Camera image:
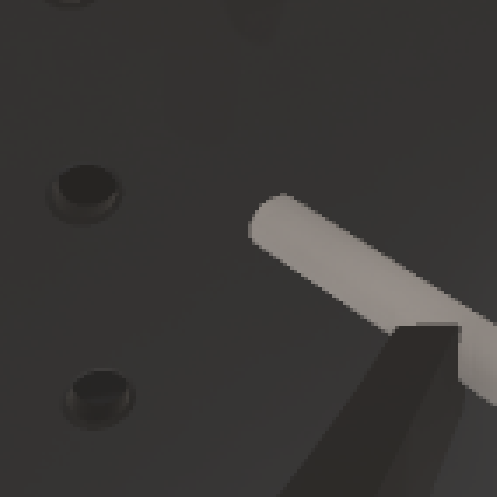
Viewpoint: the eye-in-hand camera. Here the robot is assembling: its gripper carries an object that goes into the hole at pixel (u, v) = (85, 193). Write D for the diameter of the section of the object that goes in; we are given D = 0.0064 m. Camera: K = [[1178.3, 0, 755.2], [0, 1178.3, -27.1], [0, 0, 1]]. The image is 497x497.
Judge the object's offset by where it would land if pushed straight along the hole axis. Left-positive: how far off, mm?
-20.1 mm

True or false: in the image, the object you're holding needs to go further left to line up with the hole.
True

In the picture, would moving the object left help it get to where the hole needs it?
Yes

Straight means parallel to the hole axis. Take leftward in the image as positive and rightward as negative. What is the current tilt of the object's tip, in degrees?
32°

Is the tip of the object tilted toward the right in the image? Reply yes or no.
no

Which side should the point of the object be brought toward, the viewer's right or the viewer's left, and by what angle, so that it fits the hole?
The viewer's right, 32°

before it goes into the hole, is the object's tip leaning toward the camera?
yes

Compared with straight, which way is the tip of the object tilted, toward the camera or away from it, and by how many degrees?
Toward the camera, 8°

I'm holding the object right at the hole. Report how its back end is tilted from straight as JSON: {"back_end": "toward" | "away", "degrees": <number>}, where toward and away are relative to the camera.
{"back_end": "away", "degrees": 8}
